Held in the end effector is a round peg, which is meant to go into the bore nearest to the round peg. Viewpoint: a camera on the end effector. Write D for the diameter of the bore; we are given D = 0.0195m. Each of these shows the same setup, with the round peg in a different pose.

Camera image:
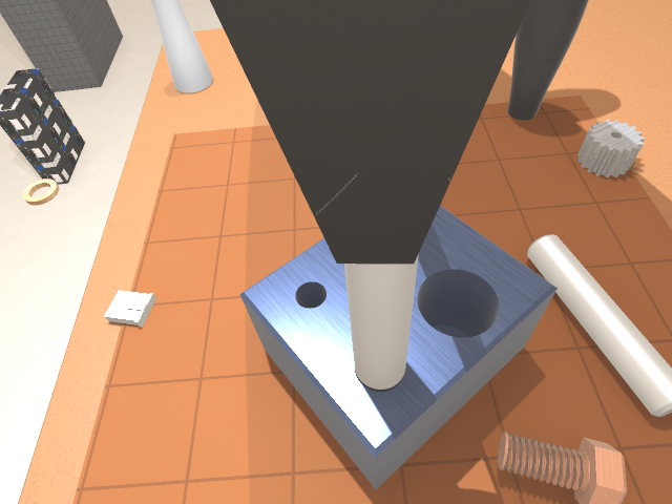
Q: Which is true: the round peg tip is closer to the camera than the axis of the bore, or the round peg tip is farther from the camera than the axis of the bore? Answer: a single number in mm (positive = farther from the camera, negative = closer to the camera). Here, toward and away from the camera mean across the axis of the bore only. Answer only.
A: 0.0
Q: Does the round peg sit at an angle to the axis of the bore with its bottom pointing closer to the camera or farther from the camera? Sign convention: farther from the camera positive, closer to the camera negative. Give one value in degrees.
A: 0
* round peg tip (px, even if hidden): (379, 366)
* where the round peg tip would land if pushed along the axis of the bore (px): (379, 366)

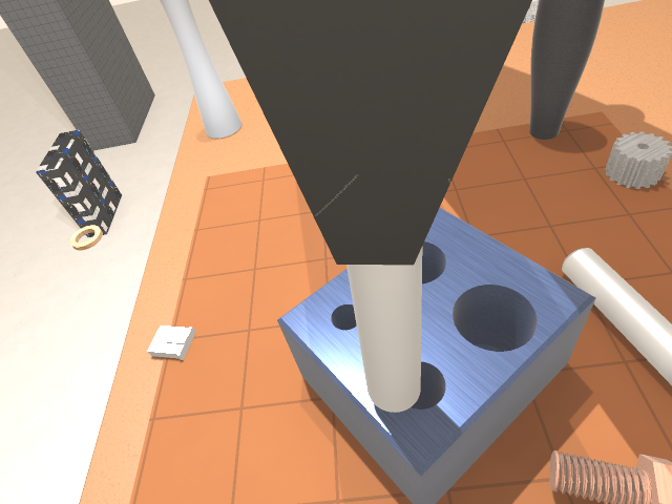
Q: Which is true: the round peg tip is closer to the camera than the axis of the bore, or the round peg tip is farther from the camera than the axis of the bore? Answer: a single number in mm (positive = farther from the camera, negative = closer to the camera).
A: -4.2
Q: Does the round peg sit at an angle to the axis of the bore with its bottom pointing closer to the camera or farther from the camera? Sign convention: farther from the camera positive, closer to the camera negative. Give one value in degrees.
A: -1
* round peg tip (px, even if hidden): (393, 389)
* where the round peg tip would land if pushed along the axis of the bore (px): (394, 396)

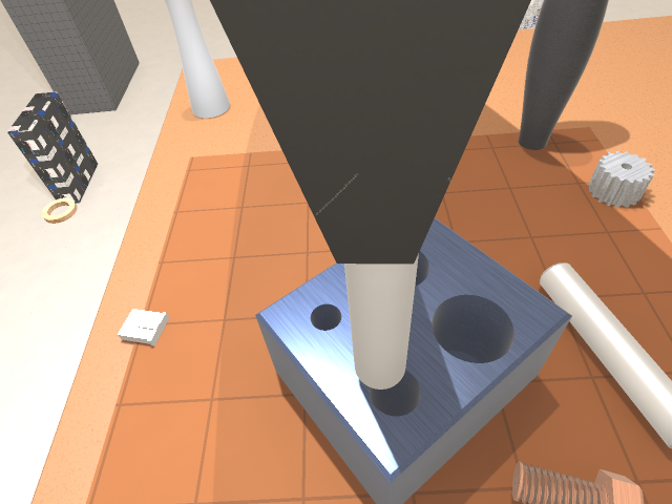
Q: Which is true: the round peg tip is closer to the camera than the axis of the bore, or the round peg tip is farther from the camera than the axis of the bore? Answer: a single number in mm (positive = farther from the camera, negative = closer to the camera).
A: +6.4
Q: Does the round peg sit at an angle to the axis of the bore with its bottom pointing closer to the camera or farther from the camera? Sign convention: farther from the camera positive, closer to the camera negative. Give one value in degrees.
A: +3
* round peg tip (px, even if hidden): (379, 366)
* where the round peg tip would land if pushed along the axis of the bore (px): (379, 374)

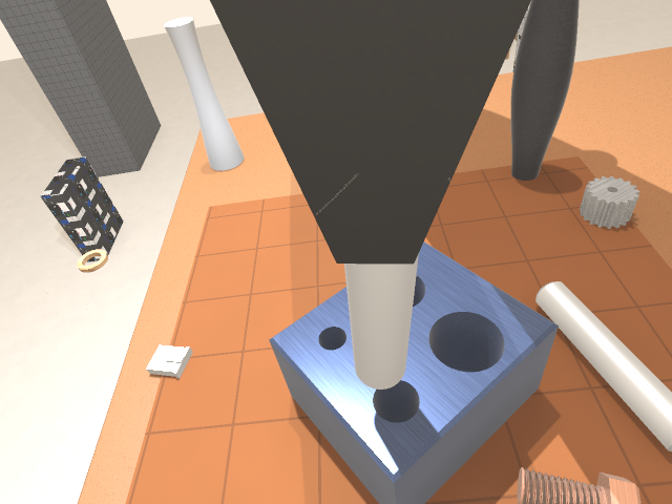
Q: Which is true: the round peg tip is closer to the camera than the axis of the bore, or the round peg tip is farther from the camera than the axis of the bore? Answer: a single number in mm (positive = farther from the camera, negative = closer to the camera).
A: +0.5
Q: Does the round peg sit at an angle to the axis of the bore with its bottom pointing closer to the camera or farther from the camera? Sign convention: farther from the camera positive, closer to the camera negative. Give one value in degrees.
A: +9
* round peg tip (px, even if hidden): (379, 366)
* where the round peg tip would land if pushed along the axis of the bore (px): (384, 400)

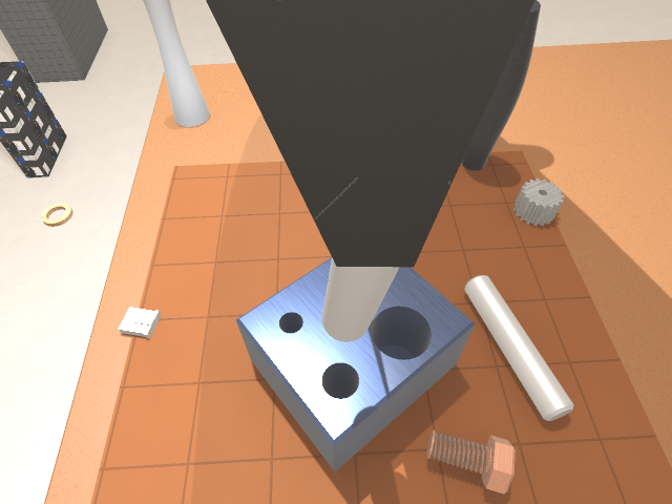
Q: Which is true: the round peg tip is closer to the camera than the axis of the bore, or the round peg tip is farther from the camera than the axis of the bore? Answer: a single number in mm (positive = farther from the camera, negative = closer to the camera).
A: -0.4
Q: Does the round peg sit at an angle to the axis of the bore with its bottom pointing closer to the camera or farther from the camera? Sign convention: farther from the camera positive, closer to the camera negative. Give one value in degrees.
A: +12
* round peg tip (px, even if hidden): (345, 319)
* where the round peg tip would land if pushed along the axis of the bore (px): (344, 381)

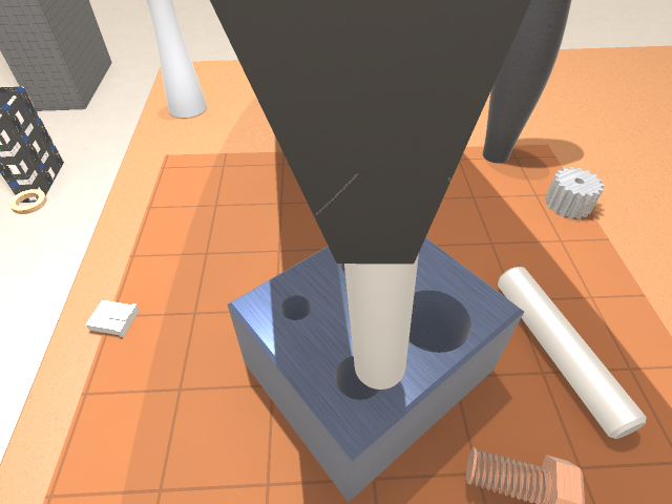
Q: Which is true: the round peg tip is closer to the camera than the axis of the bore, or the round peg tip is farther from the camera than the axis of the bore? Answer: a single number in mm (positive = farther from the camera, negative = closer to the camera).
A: -0.7
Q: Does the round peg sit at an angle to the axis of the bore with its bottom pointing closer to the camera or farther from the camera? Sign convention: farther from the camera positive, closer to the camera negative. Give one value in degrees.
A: +5
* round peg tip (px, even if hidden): (379, 366)
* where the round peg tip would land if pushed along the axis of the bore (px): (377, 380)

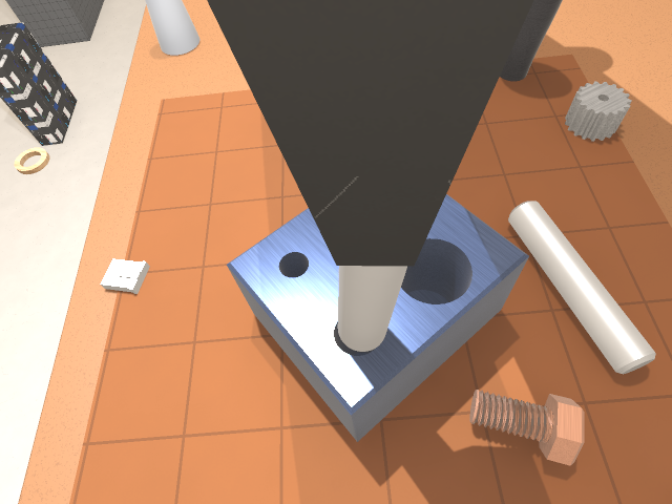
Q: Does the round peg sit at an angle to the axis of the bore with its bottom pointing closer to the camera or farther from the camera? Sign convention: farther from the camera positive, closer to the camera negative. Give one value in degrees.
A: +5
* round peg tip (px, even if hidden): (361, 329)
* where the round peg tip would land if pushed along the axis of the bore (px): (362, 332)

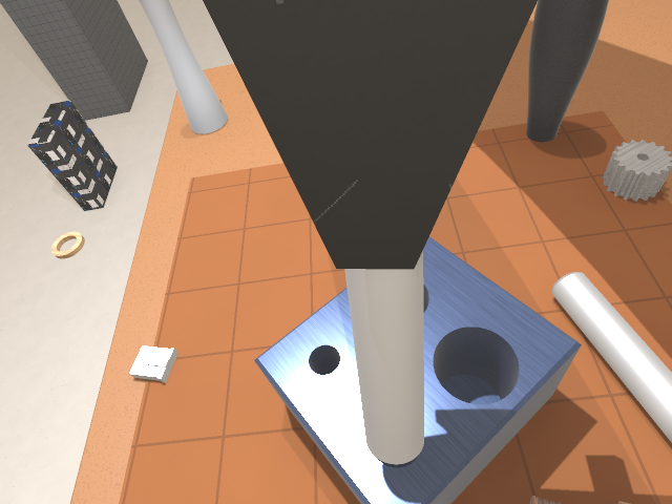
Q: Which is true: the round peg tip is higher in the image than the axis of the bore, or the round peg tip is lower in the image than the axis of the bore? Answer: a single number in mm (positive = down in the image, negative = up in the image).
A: +5.2
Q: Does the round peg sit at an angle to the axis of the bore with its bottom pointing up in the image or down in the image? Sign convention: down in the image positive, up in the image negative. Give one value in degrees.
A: +18
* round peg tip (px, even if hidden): (395, 440)
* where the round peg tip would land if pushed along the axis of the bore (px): (398, 454)
